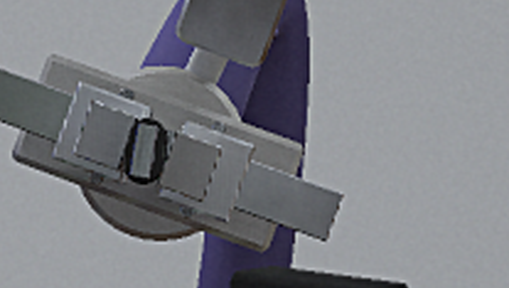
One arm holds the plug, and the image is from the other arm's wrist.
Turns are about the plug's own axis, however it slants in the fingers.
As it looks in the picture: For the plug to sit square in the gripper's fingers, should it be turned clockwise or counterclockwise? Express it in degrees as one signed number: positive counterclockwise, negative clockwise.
-11
